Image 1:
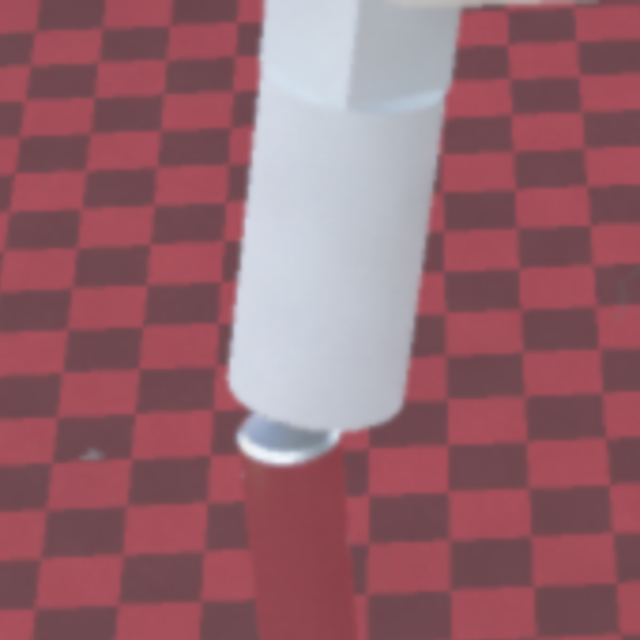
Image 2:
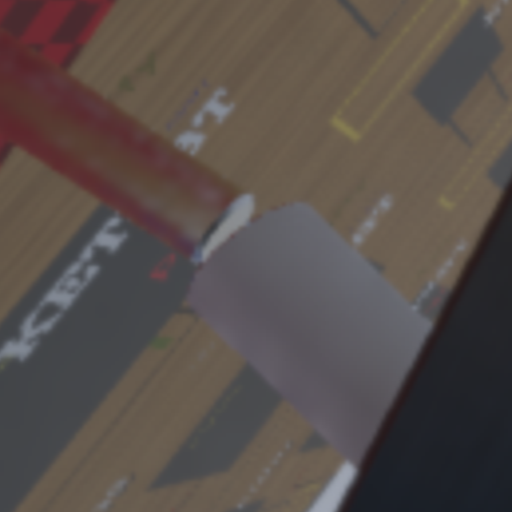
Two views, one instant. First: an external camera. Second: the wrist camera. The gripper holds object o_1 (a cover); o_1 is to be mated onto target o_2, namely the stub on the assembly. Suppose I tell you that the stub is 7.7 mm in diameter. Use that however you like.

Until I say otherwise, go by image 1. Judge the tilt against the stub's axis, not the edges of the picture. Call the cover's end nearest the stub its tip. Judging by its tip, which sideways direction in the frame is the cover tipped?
Left

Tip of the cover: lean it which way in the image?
Right

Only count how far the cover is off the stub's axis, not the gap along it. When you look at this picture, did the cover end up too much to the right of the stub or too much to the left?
right

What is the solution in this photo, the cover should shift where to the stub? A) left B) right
A

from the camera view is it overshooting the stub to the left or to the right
to the right

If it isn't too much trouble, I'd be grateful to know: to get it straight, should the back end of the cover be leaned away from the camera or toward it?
Toward

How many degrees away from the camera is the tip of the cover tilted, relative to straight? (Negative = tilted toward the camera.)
-6°
